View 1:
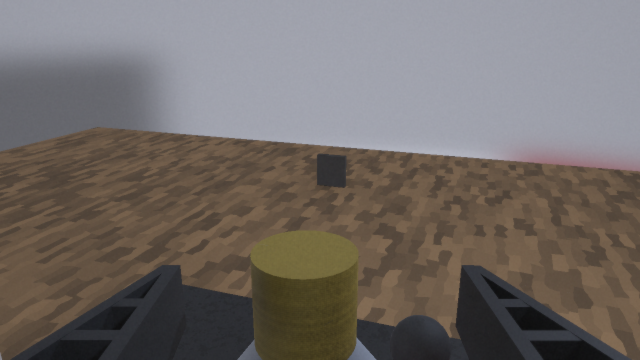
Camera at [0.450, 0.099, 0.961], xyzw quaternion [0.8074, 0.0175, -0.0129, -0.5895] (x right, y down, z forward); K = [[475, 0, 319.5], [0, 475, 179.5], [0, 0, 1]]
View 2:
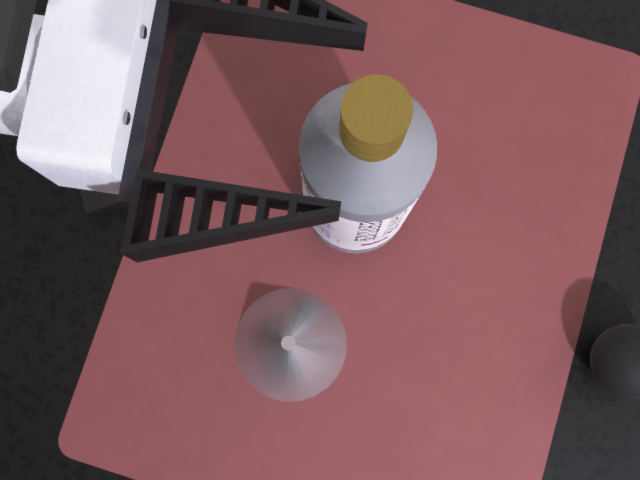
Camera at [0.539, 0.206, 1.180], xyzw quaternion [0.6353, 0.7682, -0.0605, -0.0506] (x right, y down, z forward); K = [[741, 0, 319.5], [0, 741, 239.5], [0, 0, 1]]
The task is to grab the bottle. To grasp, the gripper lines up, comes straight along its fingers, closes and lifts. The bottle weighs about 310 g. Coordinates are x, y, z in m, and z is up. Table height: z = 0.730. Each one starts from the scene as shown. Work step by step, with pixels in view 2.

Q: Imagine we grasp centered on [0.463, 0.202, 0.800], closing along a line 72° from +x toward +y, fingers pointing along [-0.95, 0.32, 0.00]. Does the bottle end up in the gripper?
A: Open fingertips: [282, 180] and [395, 243]
Their height above the table: 0.070 m
Way in: clear.
The fingers overlap it by 0.009 m from their tips.
They meet a corner or a slope.
That's too steep for friction to hold.
Answer: No.

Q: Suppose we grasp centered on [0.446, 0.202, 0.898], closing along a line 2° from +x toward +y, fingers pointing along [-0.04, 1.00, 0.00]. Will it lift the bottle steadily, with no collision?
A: Open fingertips: [340, 205] and [364, 42]
Their height above the table: 0.168 m
Way in: clear.
The fingers overlap it by 0.006 m from their tips.
They meet a corner or a slope.
That's too steep for friction to hold.
Answer: No.

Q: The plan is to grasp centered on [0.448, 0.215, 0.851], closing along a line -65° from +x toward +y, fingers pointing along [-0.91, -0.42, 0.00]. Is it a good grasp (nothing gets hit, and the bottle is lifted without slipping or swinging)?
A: Open fingertips: [303, 182] and [447, 146]
Their height above the table: 0.121 m
Way in: clear.
The fingers overlap it by 0.023 m from their tips.
Width at the pads: 0.060 m
Once gripped, the pads press on it about 15° from head-on.
Weight: about 310 g
Center of mass: [361, 174]
The pads can hold that.
Answer: Yes.
